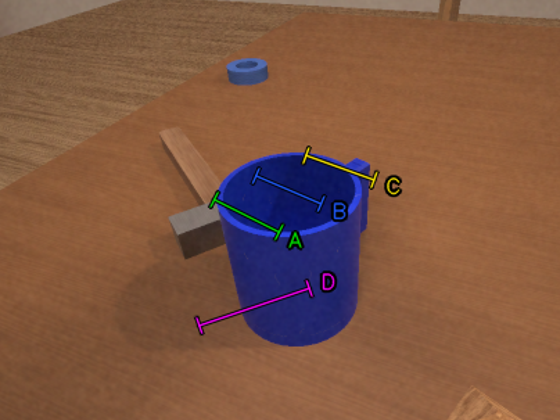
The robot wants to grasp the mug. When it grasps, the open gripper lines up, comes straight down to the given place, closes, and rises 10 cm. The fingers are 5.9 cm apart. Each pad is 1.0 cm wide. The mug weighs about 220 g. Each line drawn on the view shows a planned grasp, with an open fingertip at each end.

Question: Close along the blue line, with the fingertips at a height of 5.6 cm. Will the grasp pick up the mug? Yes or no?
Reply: No
